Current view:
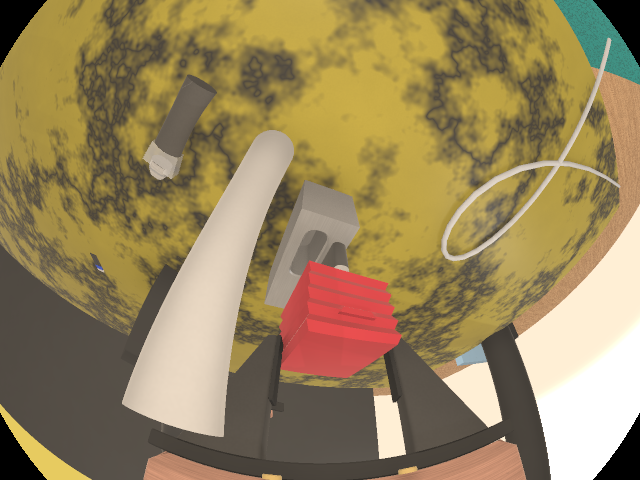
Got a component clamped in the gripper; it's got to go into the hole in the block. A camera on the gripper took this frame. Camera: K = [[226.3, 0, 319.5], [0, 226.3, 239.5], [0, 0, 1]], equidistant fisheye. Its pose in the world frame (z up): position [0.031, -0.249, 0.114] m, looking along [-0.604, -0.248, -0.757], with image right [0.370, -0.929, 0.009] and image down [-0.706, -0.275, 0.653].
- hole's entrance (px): (307, 256)
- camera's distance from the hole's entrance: 11.9 cm
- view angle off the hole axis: 45°
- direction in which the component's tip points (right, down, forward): [0.00, -0.61, 0.79]
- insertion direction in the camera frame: [-0.01, -0.65, 0.76]
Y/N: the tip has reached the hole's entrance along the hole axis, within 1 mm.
yes
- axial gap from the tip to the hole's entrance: 1 mm
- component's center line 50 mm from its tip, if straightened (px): (332, 352)
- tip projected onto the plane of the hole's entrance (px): (328, 261)
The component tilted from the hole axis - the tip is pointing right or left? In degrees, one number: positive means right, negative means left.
1
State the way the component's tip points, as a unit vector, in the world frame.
[-0.05, -0.03, -1.00]
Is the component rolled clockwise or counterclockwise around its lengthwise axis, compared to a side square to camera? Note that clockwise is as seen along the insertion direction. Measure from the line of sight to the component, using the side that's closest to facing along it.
clockwise
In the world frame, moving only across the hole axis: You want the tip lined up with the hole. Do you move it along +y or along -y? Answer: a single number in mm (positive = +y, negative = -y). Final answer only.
12
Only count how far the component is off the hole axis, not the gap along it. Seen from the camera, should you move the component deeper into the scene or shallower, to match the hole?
Shallower
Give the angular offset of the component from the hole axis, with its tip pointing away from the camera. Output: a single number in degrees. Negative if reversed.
3
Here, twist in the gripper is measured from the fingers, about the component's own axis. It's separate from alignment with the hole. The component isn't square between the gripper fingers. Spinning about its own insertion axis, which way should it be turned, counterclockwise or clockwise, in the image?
counterclockwise
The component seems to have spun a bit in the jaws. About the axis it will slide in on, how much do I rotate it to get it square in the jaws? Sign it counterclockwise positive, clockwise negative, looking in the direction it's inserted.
22°
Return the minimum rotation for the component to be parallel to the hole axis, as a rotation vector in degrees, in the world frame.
[2, -3, 0]
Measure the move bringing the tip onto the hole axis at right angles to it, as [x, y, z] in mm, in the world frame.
[-0.5, 11.8, 0.0]
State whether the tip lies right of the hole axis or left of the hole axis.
right
